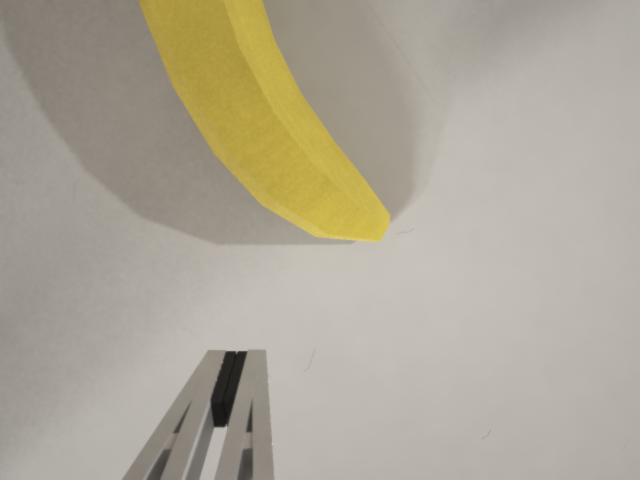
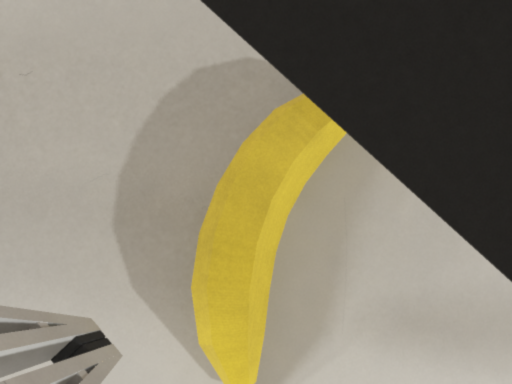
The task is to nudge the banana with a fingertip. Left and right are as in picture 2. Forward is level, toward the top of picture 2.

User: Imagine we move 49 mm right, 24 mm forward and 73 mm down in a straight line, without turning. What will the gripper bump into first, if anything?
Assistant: The banana
